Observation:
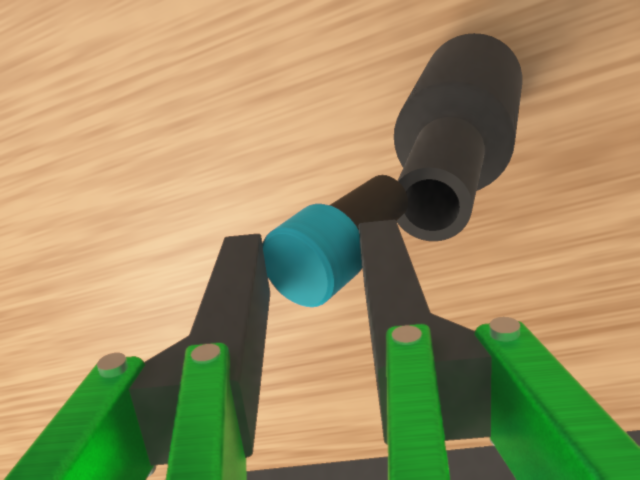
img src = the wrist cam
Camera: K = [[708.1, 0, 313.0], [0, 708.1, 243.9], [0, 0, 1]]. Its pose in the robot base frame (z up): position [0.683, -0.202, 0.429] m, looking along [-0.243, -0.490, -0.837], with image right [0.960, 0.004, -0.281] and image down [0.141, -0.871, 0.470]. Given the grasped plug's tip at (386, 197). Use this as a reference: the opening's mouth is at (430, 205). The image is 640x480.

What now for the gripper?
Tilt the grasped plug's rear end 17.1 degrees right and 8.0 degrees closer to the camera, pivoting on its leading end. Move the grasped plug 11.2 mm right. Then guide it straight in.
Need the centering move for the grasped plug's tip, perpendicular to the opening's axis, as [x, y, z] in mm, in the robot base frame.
[10.7, -3.3, 0.0]
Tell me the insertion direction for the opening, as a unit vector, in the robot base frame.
[0.00, 0.00, -1.00]
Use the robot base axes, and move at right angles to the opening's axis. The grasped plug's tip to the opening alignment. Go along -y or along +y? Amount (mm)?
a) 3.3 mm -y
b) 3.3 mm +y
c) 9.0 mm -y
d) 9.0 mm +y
a
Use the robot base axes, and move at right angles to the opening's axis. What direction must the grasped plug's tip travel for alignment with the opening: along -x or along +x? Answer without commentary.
+x
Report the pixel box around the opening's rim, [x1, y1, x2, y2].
[402, 179, 459, 230]
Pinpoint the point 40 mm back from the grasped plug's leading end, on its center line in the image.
(293, 270)
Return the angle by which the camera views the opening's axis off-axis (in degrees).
26.4 degrees
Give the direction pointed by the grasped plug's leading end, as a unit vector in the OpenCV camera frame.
[0.57, -0.44, 0.69]
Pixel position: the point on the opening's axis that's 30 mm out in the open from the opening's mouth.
(411, 262)
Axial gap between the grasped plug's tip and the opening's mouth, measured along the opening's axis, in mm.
5.2 mm
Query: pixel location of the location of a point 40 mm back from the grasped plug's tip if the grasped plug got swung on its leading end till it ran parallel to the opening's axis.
(349, 276)
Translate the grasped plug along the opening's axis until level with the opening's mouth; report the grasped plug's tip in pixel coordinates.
(390, 188)
